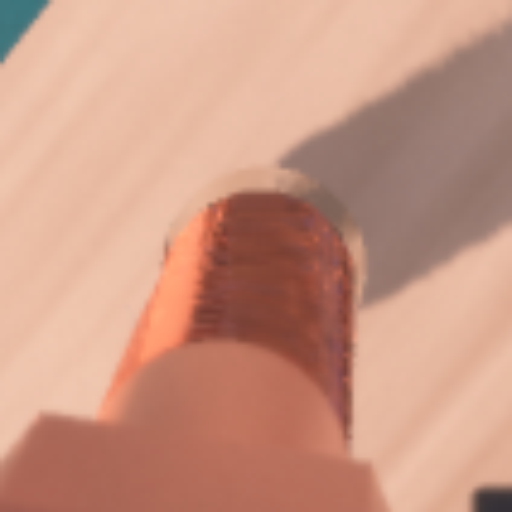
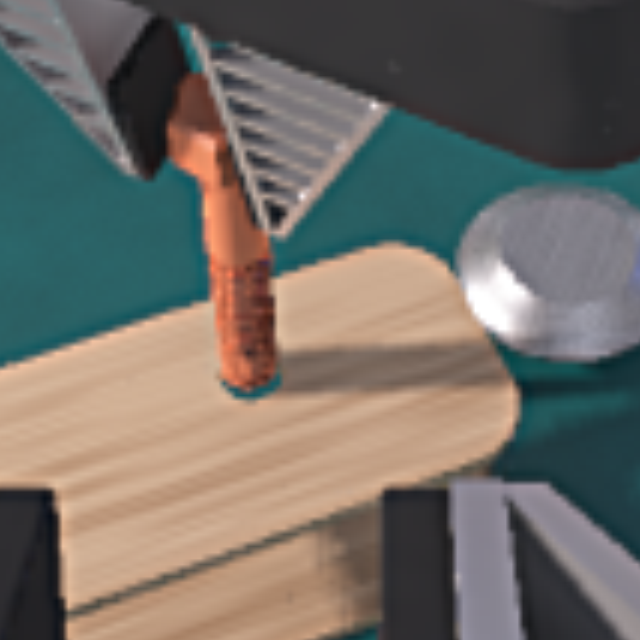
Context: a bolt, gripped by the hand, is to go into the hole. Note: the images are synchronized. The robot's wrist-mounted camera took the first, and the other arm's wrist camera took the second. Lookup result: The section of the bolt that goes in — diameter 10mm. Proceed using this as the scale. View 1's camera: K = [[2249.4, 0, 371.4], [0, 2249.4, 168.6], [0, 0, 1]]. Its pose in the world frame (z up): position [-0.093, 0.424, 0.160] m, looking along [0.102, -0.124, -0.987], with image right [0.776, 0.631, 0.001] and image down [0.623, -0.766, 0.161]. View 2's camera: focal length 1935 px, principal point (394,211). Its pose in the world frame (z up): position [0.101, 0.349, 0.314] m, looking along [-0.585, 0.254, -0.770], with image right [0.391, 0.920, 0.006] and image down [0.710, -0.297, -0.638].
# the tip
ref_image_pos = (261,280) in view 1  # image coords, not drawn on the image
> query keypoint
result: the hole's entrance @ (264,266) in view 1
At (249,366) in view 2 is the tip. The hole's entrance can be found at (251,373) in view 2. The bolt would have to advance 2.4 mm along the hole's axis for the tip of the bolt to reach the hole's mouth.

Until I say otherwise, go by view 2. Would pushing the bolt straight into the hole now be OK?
Yes. It's lined up and straight, so slide it straight in.
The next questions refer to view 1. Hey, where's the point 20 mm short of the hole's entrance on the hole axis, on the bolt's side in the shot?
(243,358)
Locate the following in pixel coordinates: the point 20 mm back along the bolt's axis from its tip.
(239,376)
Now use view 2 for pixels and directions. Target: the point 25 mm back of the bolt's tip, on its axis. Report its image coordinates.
(241,274)
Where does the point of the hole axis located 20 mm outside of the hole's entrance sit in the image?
(244,302)
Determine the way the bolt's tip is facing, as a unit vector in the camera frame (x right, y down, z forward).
[-0.01, 0.64, 0.77]
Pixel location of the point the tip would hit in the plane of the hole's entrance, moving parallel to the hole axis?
(250,374)
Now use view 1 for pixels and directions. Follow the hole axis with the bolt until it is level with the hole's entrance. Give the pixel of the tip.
(263,270)
